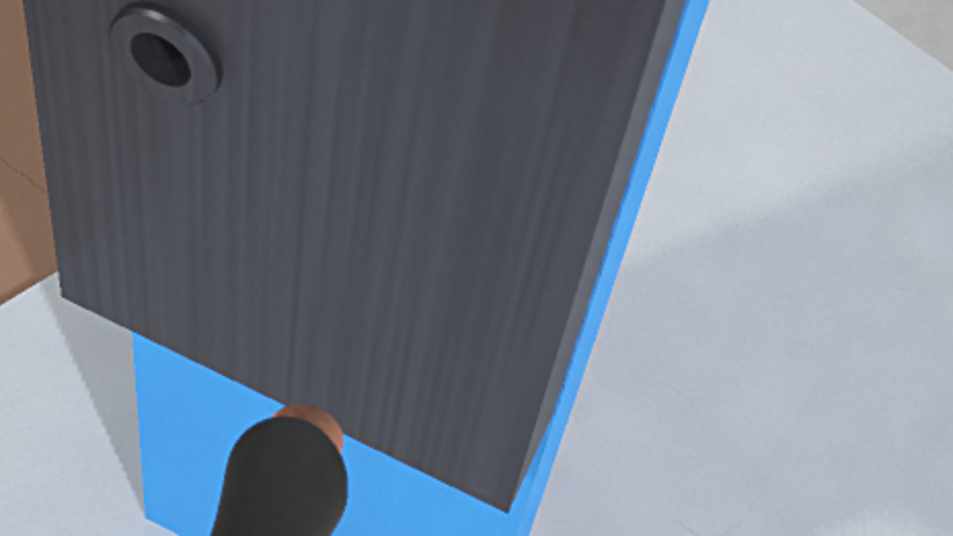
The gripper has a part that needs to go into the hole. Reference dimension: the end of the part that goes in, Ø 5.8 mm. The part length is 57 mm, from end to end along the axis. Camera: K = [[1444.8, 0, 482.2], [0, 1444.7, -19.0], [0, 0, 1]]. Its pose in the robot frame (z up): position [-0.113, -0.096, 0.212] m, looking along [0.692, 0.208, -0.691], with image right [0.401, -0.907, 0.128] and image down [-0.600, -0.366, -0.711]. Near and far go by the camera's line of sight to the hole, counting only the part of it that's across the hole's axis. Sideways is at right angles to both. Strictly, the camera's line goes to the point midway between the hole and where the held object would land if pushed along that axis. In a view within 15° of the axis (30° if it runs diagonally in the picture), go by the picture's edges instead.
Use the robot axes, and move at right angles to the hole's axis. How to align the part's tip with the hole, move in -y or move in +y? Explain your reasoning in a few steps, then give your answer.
Move right ≈ -27.4 mm, along [0.00, -0.94, -0.34]
Move away from the camera ≈ 9.7 mm, along [0.00, 0.34, -0.94]
y: -27.4 × -0.94 + 9.7 × 0.34 = 29.1 mm
Answer: +y

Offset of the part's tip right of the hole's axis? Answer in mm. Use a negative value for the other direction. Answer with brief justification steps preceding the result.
Tip at [307, 431], hole at [160, 60]
Gap along the axis ≈ 25.5 mm
Pushed straight in, it lands at [450, 190]
Its miss has a component of 311.0 px right
Scale that way ≈ 11.34 px/mm
Offset = 311.0 / 11.34 = 27.4 mm
Answer: +27.4

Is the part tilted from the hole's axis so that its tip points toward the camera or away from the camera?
Away

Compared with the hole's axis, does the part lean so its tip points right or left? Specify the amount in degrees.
Left, 5°

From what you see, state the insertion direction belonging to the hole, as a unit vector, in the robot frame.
[1.00, 0.00, 0.00]

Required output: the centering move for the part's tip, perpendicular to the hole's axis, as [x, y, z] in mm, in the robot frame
[0.0, 29.1, 0.4]

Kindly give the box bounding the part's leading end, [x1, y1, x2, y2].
[269, 402, 344, 460]

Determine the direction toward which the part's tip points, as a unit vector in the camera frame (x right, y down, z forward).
[0.18, -0.46, 0.87]

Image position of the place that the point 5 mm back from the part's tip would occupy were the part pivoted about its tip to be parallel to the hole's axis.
[273, 488]
